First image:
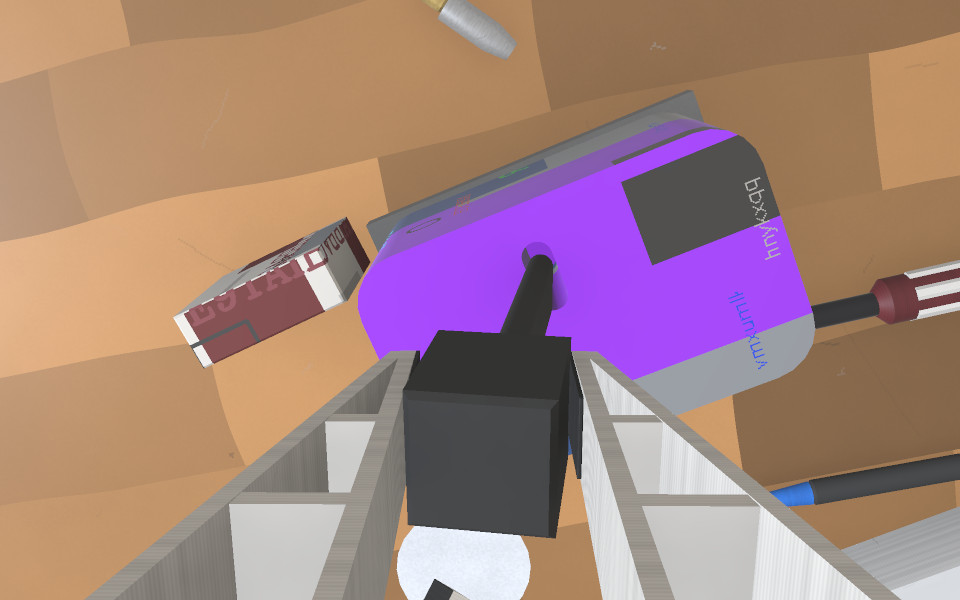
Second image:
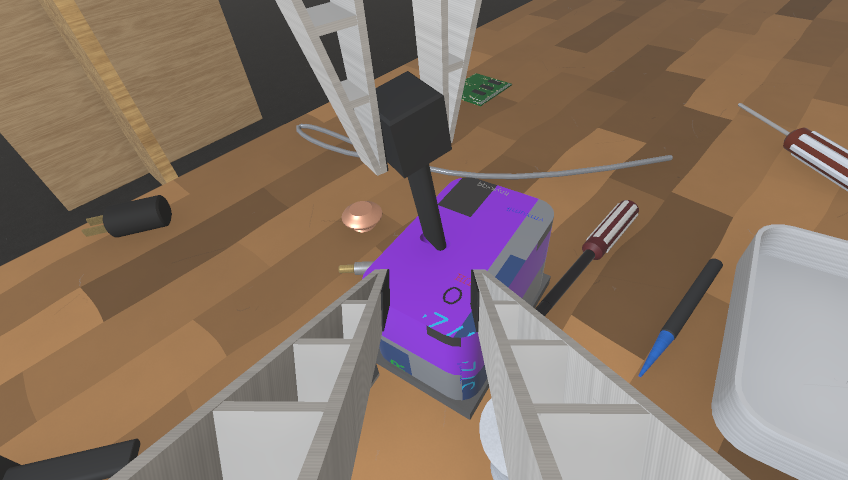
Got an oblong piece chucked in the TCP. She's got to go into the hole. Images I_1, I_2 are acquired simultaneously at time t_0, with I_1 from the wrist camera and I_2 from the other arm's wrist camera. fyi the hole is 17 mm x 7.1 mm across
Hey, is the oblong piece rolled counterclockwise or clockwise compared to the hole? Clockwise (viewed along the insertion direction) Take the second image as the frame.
clockwise
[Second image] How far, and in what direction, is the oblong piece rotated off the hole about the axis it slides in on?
22 degrees clockwise
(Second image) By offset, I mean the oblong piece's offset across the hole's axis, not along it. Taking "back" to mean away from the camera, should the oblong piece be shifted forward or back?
back
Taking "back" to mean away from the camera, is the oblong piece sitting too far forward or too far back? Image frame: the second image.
too far forward
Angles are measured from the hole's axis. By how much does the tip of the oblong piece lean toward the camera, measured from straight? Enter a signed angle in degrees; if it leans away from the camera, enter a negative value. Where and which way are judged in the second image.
-7°
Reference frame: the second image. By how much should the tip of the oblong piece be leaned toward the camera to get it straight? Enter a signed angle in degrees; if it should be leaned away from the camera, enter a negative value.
7°
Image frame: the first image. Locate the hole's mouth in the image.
x=545, y=276
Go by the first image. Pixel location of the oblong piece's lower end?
x=540, y=286
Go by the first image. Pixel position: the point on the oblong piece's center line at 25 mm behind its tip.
x=527, y=324
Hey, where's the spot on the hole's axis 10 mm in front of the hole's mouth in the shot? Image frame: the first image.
x=547, y=287
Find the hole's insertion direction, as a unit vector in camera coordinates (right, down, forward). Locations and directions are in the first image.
[0.01, -0.26, 0.97]
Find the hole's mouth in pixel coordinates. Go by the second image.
x=435, y=240
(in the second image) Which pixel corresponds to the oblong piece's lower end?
x=435, y=240
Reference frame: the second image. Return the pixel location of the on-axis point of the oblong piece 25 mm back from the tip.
x=426, y=206
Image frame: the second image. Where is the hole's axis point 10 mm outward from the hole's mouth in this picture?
x=433, y=226
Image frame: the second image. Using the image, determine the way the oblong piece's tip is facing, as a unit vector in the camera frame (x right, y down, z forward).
[0.17, 0.60, 0.79]
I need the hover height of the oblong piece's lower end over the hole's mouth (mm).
2.4
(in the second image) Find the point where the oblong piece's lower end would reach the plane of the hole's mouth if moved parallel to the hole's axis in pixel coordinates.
x=435, y=243
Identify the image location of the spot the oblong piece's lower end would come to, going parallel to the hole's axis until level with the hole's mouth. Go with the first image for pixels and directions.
x=539, y=283
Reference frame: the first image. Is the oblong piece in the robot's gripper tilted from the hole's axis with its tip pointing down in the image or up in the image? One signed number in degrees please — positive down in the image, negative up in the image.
-3
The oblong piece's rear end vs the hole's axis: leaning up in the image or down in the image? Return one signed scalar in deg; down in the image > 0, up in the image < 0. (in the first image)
+3
